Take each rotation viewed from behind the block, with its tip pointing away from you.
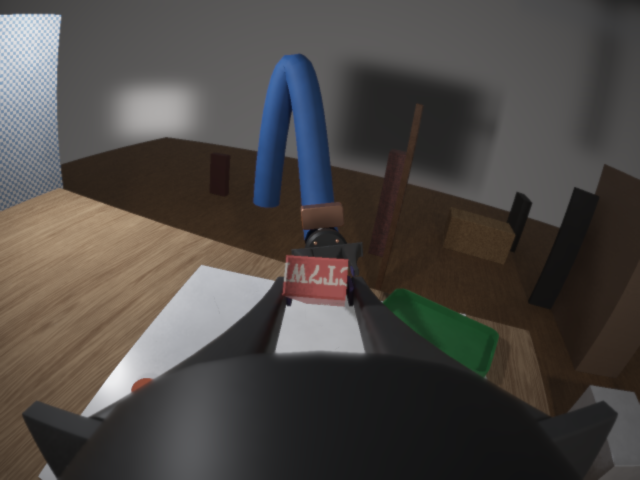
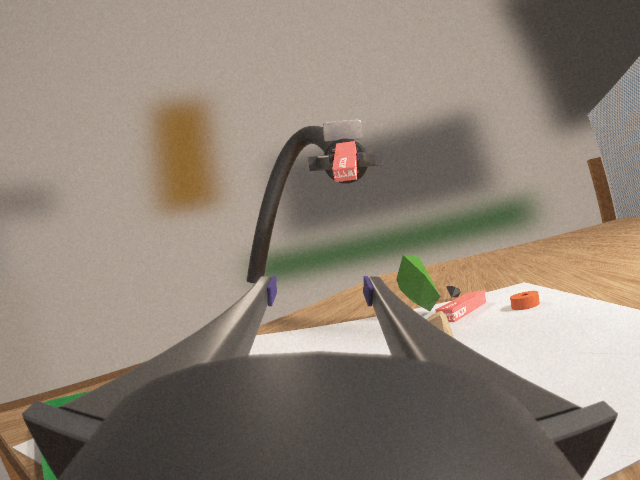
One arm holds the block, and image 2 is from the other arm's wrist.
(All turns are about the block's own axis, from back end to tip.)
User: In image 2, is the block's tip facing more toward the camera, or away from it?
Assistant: toward
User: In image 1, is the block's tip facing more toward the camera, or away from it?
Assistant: away
